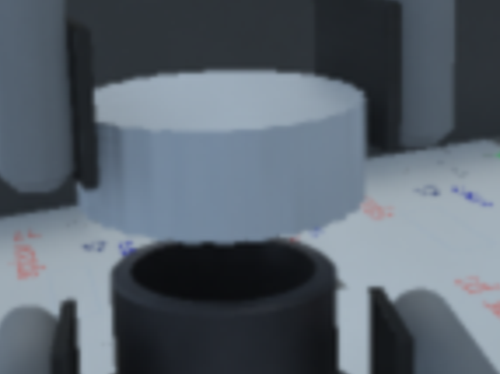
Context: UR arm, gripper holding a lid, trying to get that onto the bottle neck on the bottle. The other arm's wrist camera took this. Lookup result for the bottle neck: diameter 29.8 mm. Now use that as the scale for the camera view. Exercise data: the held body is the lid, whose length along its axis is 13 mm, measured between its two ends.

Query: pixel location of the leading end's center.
x=220, y=196

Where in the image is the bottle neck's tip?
x=222, y=267

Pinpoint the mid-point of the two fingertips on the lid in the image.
x=218, y=151

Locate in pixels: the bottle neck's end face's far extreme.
x=221, y=232

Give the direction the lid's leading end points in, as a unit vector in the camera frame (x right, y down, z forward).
[0.05, 0.97, 0.23]

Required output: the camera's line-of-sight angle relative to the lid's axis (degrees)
73°

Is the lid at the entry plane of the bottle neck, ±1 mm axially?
no

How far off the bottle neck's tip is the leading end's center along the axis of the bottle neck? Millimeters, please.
10 mm

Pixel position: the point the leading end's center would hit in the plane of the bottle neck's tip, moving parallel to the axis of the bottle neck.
x=222, y=267
